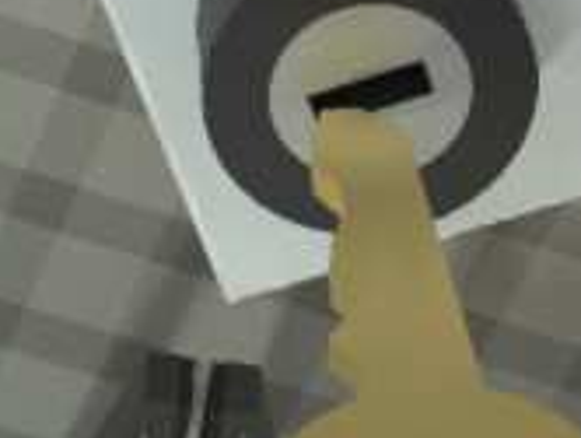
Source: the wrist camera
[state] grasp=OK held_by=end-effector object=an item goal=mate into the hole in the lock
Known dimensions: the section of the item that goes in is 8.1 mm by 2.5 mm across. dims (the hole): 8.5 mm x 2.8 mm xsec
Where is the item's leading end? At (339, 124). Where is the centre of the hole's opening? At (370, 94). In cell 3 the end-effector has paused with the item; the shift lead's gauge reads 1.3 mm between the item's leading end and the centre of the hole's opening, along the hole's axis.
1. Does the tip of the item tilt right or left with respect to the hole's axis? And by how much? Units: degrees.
Left, 2°
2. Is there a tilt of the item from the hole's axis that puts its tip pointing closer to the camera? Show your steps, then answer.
If it were straight, the item would be seen about 32° from end-on
It's seen about 35° from end-on
Its back end leans 35 - 32 = 3° farther from the camera, so its tip points closer to the camera
=> Yes
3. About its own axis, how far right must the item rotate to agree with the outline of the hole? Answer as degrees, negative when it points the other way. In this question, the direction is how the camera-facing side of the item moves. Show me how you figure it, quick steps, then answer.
Across its tip, its midline runs from (322, 125) to (357, 122)
Matched to the hole, that would run from (323, 129) to (356, 118)
So it's rolled about 16° right
=> -16
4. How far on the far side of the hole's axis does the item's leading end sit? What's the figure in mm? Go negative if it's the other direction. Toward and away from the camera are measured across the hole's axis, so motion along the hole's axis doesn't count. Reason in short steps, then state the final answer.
Tip at (339, 124), hole at (370, 94)
Gap along the axis ≈ 1.3 mm
Pushed straight in, it lands at (338, 114)
Its miss has a component of 14.2 px farther from the camera
Scale that way ≈ 12.34 px/mm
Offset = 14.2 / 12.34 = 1.2 mm
=> +1.2
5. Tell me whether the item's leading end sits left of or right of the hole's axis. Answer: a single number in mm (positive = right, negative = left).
-2.5
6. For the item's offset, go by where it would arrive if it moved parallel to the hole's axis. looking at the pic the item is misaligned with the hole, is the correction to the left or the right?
to the right
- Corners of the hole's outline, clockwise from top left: (306, 95), (423, 58), (434, 92), (318, 128)
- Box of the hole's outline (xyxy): [306, 58, 434, 128]
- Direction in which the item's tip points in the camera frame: [-0.09, -0.47, 0.88]
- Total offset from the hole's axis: 2.7 mm
